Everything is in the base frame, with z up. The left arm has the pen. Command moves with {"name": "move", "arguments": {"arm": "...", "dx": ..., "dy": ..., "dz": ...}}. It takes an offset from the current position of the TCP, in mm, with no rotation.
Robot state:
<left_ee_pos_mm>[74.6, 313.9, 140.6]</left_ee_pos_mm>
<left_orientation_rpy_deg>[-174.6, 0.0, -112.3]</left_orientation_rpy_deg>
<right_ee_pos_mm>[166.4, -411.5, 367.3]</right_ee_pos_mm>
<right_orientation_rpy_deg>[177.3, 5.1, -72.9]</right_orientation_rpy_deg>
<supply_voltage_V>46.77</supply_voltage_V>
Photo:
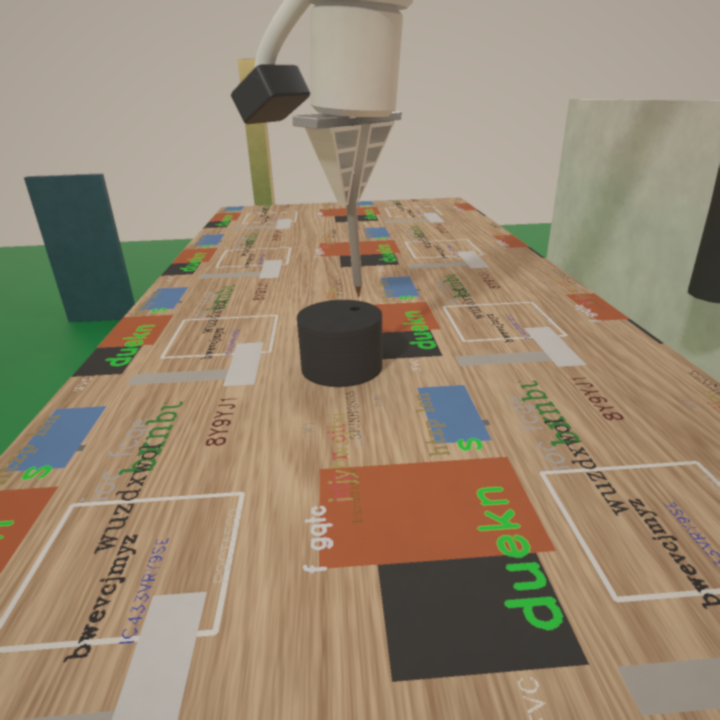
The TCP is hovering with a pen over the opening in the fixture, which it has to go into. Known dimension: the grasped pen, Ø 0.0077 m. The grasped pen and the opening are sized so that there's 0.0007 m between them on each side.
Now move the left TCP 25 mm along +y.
{"name": "move", "arguments": {"arm": "left", "dx": 0.0, "dy": 25.0, "dz": 0.0}}
